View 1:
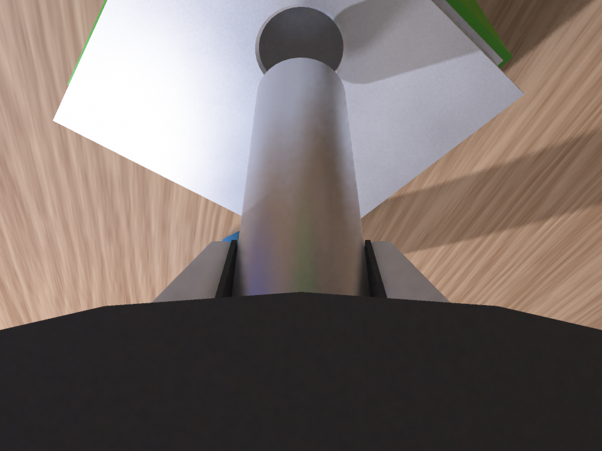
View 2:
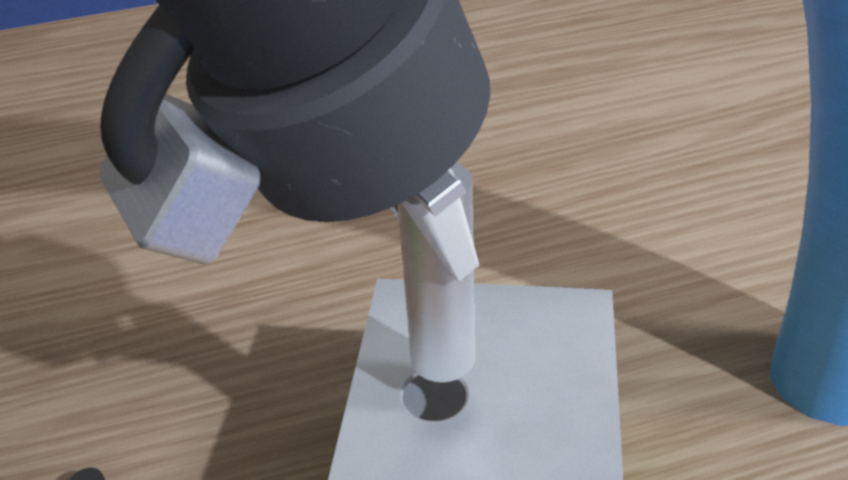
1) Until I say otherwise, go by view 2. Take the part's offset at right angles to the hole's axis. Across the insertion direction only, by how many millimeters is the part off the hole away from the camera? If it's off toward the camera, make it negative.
+2 mm
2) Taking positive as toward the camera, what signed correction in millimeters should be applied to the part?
+2 mm
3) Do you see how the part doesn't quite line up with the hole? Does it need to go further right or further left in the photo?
It needs to go further left.
